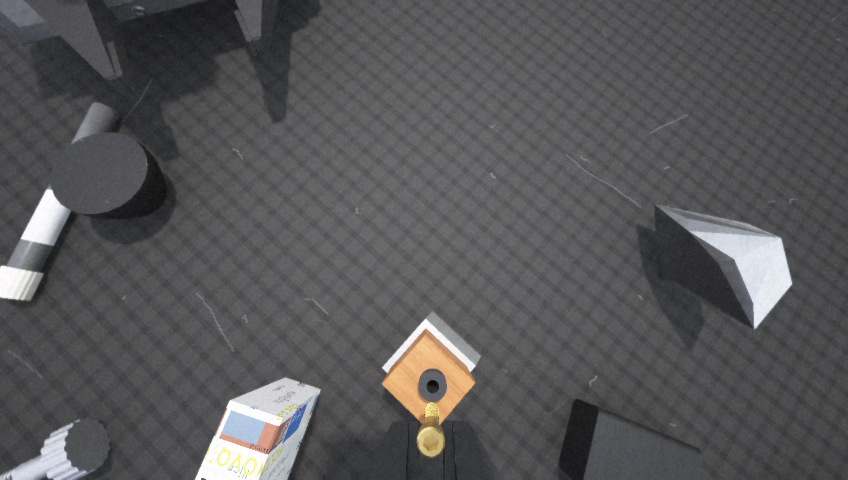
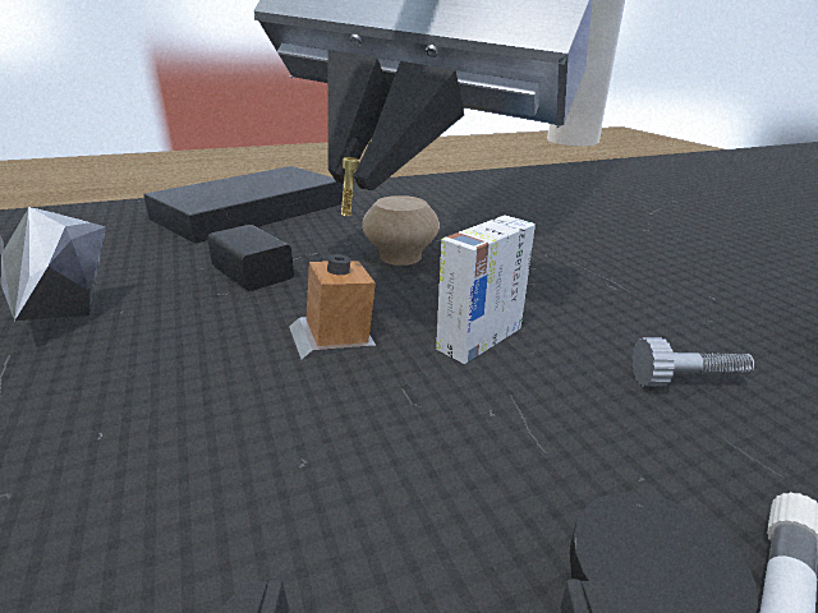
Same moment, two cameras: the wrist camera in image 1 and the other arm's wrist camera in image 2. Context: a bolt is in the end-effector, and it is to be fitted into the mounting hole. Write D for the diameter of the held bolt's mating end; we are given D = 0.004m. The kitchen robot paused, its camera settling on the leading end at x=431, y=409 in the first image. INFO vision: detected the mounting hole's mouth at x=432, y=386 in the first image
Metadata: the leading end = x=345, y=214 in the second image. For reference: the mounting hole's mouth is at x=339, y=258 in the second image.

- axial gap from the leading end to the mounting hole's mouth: 19 mm
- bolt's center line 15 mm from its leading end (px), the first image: x=431, y=429
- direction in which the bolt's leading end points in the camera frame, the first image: [0.03, 0.16, 0.99]
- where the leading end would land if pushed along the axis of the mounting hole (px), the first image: x=431, y=391
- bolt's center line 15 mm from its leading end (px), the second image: x=349, y=177
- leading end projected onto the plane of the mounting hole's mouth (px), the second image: x=342, y=258
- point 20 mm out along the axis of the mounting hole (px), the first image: x=433, y=405
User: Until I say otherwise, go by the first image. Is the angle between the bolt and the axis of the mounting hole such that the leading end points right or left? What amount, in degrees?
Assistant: 0.8° right
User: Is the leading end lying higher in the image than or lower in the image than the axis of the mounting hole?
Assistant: lower
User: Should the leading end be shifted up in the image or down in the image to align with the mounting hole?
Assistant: up
